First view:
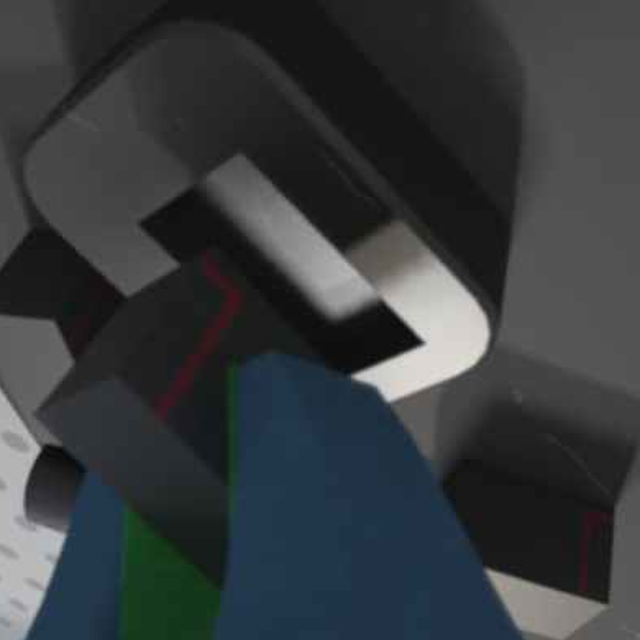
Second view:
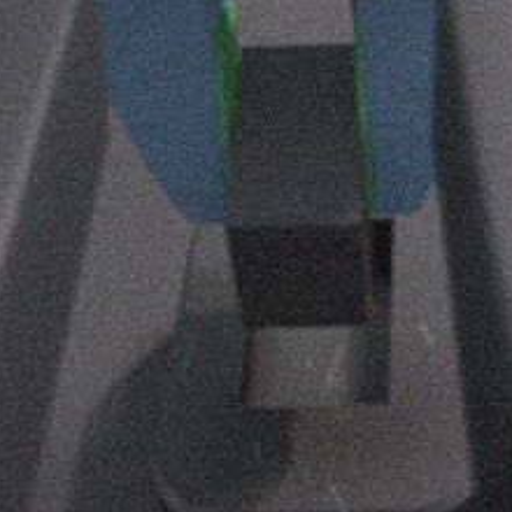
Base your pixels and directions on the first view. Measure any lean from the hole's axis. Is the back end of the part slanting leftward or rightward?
It slants leftward.
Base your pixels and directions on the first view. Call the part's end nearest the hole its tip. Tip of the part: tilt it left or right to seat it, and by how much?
Left by 6.4°
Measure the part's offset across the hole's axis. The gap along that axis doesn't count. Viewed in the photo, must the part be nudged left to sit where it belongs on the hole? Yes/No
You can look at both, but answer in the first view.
Yes
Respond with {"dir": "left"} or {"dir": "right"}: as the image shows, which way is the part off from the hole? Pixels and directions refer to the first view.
{"dir": "right"}
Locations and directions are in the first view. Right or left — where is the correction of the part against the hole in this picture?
Left
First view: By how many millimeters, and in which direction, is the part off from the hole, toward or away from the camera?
0.9 mm away from the camera
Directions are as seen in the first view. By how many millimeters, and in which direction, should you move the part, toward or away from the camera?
0.9 mm toward the camera
